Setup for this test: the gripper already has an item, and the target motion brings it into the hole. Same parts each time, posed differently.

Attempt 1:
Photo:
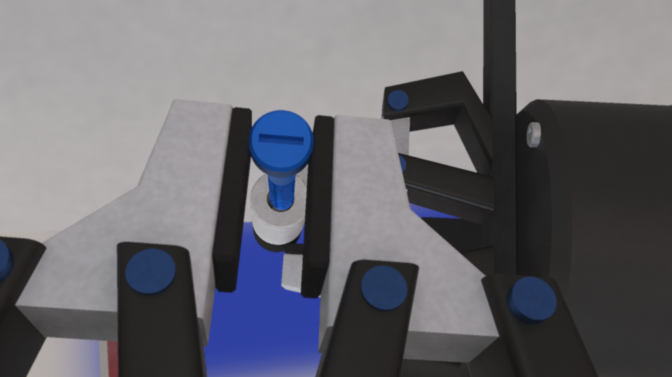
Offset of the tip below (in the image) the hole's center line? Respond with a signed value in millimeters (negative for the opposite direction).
2.9
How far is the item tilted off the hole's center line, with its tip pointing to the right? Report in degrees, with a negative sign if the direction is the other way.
2
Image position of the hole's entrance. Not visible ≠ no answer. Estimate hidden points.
(280, 198)
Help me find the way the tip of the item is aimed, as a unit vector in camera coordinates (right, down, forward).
[-0.08, 0.23, 0.97]

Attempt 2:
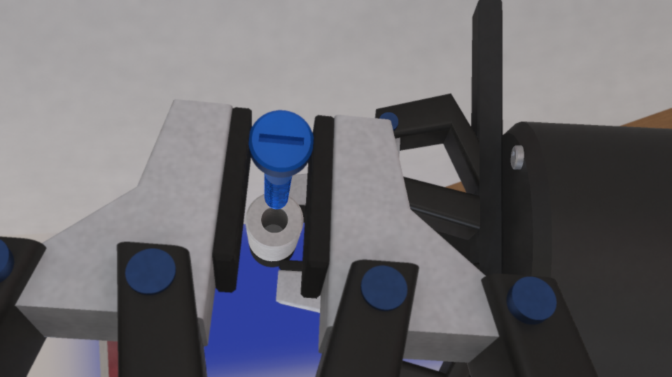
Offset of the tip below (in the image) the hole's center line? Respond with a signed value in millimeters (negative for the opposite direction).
0.0
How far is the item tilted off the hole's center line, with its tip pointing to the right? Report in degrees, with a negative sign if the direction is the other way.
0
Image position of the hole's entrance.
(274, 219)
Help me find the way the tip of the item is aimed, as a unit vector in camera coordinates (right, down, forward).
[-0.11, 0.23, 0.97]

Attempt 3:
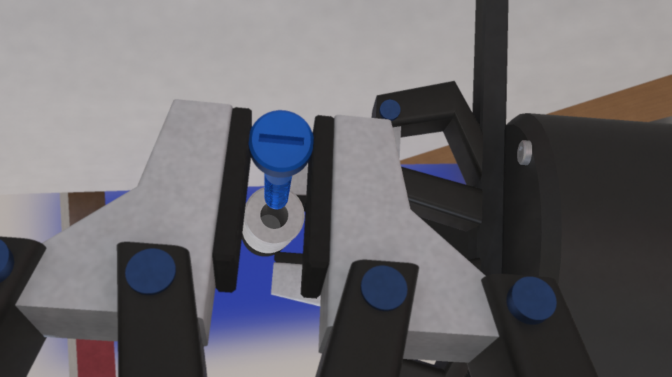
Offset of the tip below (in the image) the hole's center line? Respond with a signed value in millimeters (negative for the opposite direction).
-1.0
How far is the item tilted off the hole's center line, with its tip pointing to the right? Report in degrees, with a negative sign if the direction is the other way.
3
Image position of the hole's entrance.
(274, 215)
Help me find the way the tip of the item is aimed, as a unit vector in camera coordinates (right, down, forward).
[-0.11, 0.23, 0.97]

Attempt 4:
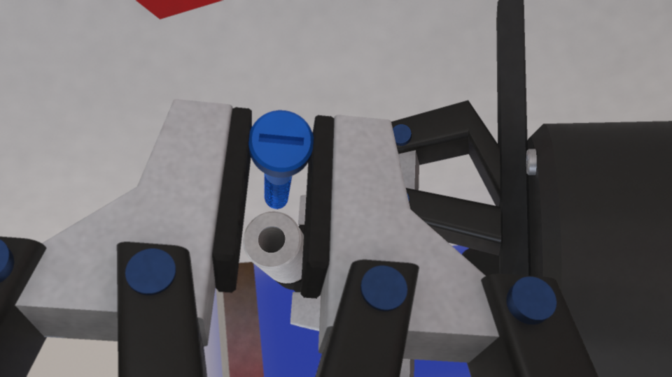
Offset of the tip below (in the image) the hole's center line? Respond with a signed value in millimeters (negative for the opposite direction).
-3.2
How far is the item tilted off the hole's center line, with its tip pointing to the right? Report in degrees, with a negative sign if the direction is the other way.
-11
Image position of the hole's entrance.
(271, 239)
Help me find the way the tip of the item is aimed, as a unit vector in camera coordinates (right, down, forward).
[-0.11, 0.23, 0.97]

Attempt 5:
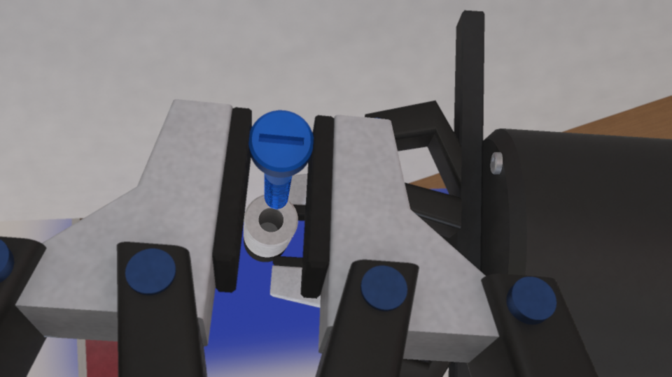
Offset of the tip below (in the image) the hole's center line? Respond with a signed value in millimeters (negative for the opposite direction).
1.0
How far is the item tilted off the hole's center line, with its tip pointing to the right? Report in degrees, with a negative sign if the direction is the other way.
2
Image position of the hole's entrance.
(271, 219)
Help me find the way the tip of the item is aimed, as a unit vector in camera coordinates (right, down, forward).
[-0.11, 0.23, 0.97]
